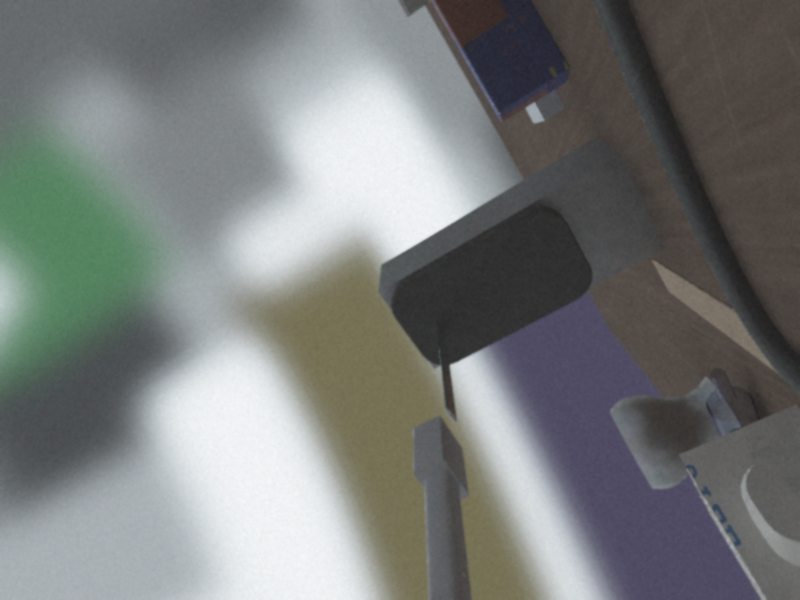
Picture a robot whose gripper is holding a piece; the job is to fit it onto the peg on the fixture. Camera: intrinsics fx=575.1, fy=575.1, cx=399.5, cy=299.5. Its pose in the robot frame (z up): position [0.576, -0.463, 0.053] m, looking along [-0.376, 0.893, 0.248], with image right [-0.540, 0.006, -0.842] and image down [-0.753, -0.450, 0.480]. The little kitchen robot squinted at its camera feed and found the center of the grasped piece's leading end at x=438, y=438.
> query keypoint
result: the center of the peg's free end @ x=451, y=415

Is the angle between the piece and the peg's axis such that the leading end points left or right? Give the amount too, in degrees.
Right, 0.1°
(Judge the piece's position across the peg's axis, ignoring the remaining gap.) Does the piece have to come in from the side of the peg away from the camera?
Yes
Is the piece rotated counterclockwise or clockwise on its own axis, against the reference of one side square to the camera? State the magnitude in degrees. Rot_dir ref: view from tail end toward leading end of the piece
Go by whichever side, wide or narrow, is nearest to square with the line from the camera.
Counterclockwise, 25.3°
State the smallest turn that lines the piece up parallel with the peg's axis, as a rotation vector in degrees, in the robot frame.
[-1, 0, -2]
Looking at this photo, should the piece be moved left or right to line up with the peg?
It should be moved right.
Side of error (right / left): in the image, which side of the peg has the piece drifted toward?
Left
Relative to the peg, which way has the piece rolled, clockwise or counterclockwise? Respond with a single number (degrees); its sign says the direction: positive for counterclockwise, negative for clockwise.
-2.2
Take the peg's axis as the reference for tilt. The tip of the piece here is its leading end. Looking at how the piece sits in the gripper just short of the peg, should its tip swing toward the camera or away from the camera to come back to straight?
Its tip should swing 2.1° toward the camera.
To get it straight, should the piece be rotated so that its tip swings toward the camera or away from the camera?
Toward the camera
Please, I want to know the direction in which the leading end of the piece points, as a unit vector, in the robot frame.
[-0.03, 1.00, 0.02]
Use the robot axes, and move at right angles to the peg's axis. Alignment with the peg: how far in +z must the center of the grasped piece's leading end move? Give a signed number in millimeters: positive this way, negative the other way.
-5
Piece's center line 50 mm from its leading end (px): x=448, y=577
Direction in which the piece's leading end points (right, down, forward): [0.01, -0.42, 0.91]
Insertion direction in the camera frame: [0.01, -0.45, 0.89]
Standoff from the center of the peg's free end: 10 mm
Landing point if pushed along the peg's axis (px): x=436, y=419
